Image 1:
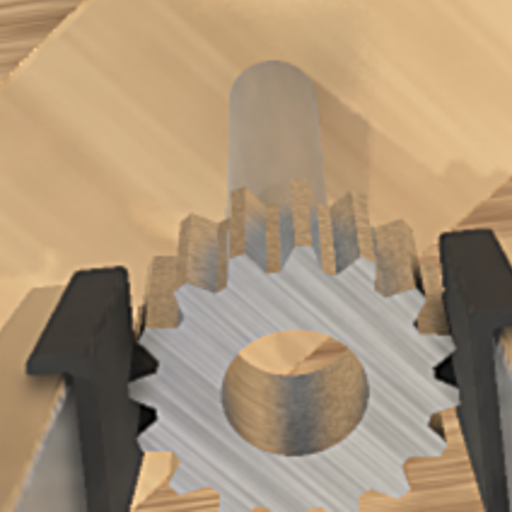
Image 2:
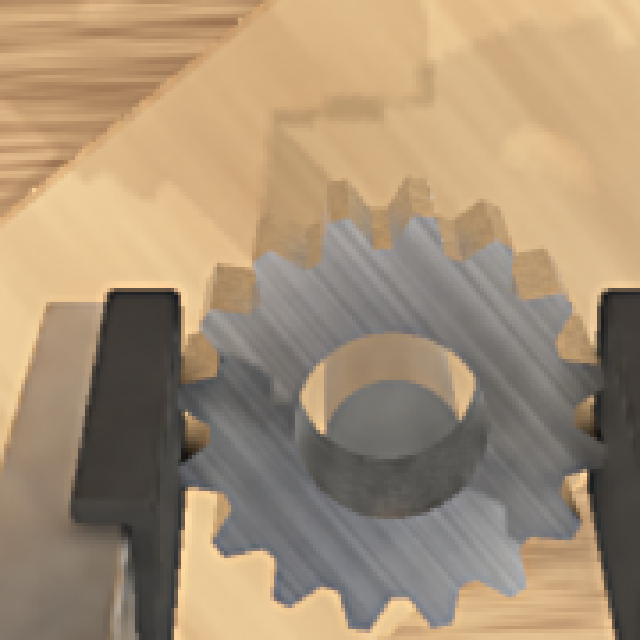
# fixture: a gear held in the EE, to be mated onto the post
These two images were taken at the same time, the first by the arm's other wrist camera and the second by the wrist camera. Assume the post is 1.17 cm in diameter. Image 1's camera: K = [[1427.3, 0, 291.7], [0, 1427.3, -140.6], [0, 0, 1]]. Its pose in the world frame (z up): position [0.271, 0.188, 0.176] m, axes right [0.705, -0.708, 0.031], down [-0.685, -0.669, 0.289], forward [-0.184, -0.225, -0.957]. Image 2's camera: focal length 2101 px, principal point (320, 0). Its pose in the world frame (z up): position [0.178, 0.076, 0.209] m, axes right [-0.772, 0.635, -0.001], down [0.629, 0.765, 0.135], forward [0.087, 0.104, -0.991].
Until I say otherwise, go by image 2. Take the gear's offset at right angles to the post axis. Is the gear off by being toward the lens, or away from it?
Toward the lens, 6.6 mm.
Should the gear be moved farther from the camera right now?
Yes
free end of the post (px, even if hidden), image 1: (279, 263)
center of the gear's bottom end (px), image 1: (291, 316)
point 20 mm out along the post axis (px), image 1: (284, 382)
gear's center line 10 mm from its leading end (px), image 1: (294, 374)
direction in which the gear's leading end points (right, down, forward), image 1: [-0.03, -0.28, 0.96]
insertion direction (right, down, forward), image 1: [-0.03, -0.29, 0.96]
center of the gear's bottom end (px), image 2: (386, 372)
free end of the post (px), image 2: (393, 447)
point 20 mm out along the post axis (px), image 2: (402, 541)
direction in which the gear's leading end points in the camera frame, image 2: [0.00, -0.14, 0.99]
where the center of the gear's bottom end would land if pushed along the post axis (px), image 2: (386, 371)
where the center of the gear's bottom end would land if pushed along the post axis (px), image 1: (291, 315)
